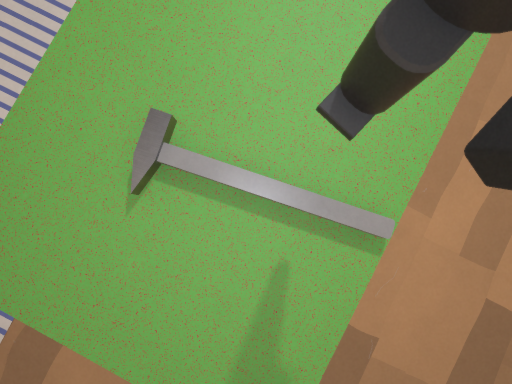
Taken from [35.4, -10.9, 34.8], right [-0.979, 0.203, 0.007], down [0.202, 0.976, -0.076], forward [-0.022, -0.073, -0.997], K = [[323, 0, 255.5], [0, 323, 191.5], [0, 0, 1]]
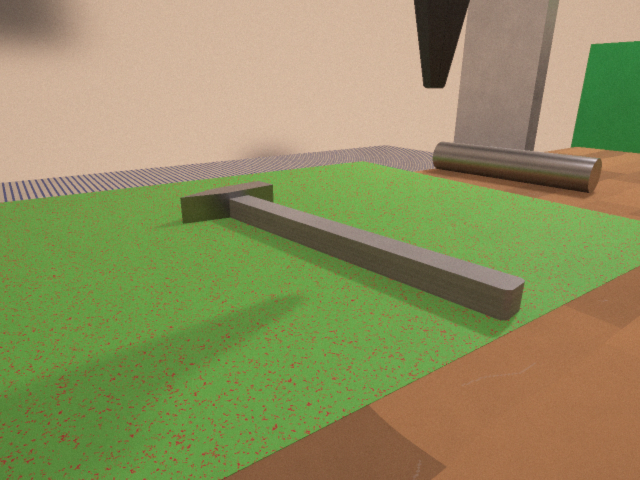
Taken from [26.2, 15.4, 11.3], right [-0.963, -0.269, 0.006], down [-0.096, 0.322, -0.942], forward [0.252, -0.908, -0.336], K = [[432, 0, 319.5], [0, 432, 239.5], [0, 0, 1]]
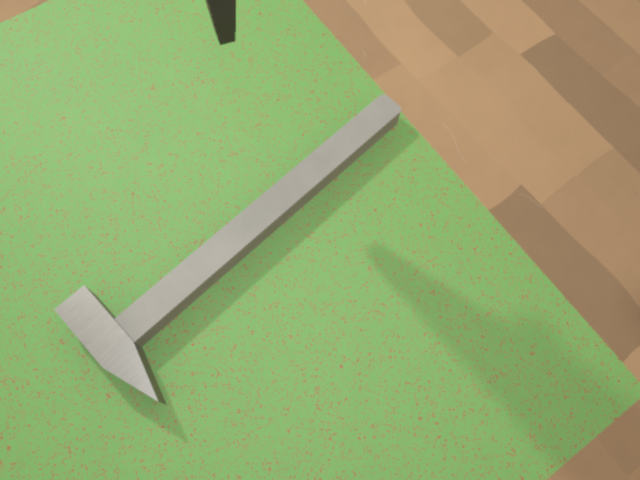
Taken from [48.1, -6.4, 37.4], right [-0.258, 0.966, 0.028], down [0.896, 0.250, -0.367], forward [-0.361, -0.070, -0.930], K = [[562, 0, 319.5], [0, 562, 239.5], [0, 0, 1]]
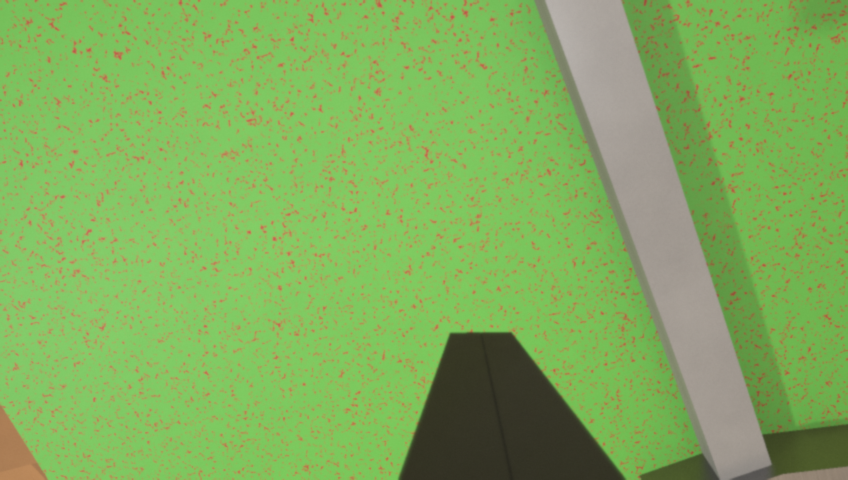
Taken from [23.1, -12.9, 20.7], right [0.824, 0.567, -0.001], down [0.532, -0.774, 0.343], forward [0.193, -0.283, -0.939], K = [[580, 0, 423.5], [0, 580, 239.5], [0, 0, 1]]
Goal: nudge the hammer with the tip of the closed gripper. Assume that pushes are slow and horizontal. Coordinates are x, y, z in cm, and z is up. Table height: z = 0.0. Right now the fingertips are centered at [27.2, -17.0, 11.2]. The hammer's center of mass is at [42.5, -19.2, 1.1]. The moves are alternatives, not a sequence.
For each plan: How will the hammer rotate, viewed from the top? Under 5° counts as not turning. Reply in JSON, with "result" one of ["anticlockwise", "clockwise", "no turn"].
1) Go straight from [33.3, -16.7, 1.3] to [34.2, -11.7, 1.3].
{"result": "clockwise"}
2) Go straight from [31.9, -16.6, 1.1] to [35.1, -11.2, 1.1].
{"result": "clockwise"}
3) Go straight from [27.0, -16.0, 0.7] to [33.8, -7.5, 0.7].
{"result": "clockwise"}
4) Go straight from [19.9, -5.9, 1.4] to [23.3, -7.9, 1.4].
{"result": "no turn"}
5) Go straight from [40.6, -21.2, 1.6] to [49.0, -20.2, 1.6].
{"result": "anticlockwise"}
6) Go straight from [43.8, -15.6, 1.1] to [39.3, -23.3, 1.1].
{"result": "anticlockwise"}
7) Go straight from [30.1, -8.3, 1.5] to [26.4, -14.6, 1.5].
{"result": "anticlockwise"}
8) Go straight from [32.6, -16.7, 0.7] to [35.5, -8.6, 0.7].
{"result": "clockwise"}
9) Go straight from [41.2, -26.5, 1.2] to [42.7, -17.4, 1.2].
{"result": "no turn"}
